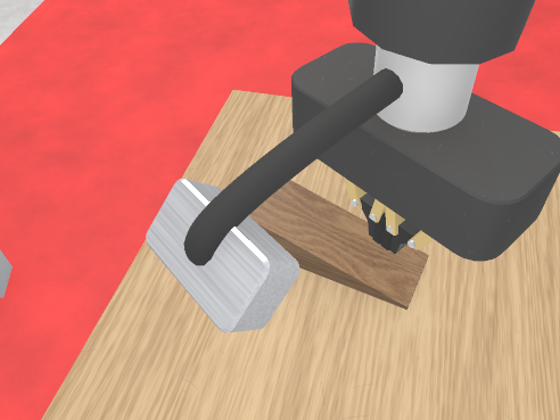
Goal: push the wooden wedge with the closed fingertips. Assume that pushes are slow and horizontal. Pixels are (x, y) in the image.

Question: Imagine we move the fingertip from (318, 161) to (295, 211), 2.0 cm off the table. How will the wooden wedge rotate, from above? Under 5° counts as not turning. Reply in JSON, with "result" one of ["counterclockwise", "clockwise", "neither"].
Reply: {"result": "counterclockwise"}
